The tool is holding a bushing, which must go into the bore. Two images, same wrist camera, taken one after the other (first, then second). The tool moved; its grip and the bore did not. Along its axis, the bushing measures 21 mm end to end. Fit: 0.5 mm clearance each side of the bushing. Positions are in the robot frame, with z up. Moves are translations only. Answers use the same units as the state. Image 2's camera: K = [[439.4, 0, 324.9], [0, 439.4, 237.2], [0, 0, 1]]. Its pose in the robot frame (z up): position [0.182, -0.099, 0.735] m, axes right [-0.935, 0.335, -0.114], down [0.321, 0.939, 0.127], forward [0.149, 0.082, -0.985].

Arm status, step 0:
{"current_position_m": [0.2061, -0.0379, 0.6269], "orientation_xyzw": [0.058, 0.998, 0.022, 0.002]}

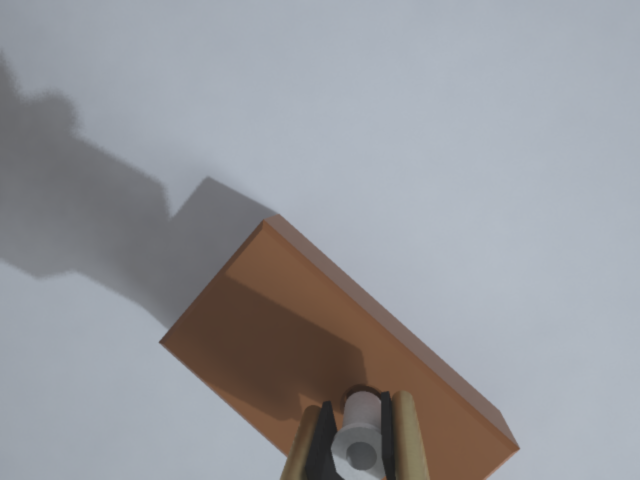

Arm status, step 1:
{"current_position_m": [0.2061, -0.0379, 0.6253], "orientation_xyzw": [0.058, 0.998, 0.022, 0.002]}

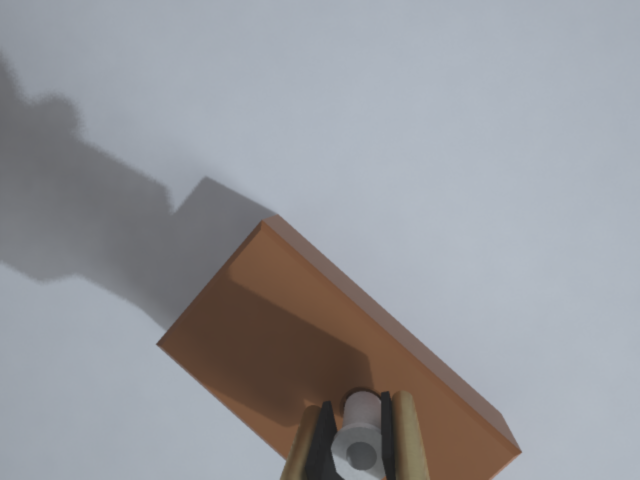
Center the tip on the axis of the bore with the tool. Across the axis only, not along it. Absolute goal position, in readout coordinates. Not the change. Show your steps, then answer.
Now at [0.2061, -0.0379, 0.6253]
Move by [0.0001, 0.0001, 0.0000]
x: 0.2061 + 0.0001 = 0.2062
y: -0.0379 + 0.0001 = -0.0378
z: 0.6253 + 0.0000 = 0.6253
Answer: [0.2062, -0.0378, 0.6253]
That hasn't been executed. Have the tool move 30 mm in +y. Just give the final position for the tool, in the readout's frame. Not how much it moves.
[0.2061, -0.0079, 0.6253]
